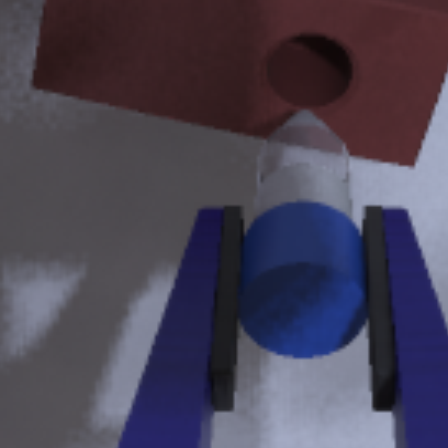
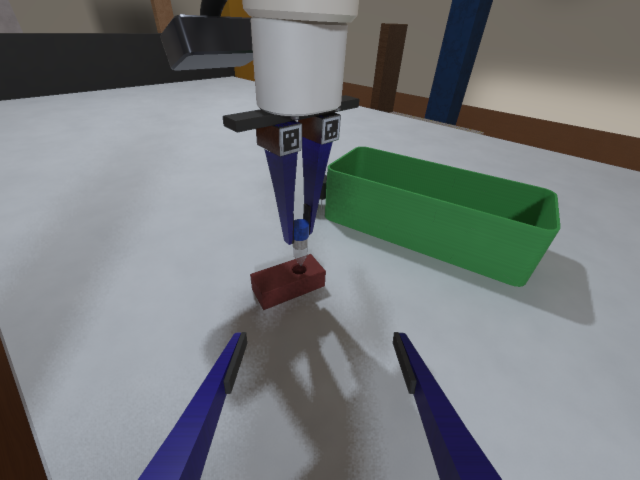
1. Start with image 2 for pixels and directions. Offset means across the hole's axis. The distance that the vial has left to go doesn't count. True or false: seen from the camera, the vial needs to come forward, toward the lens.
False

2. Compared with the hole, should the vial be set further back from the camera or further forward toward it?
Further back

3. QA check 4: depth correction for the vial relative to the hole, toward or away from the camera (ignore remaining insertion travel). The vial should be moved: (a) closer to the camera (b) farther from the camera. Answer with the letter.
b

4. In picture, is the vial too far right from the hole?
Yes

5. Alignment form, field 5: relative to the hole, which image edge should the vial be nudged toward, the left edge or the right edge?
Left edge

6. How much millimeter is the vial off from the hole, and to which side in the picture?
1.1 mm to the right
